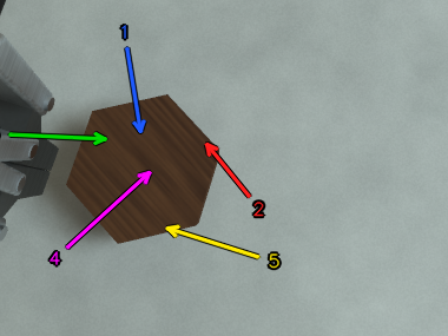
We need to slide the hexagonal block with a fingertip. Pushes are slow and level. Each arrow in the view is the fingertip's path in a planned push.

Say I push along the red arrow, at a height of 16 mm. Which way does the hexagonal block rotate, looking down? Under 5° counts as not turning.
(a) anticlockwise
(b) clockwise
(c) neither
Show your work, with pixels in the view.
The push goes from (248, 195) to (206, 144).
In the view, it goes mostly up.
The center of mass is at (148, 170).
The push's line passes right of the center of mass.
Pushing up, right of the center of mass, turns it counterclockwise.
Answer: a
